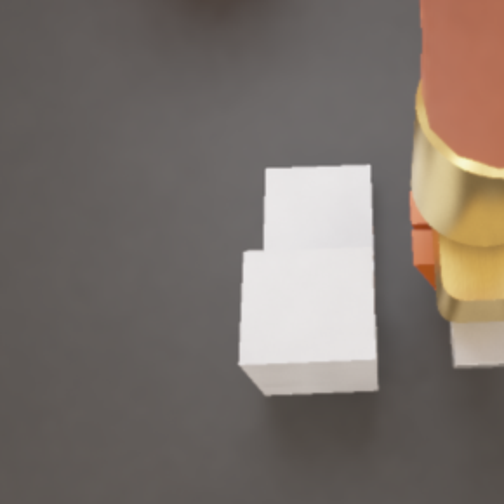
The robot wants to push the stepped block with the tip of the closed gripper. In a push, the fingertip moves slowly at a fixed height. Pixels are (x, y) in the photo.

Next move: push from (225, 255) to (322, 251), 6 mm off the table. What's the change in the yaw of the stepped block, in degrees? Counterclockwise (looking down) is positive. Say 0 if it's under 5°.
-34
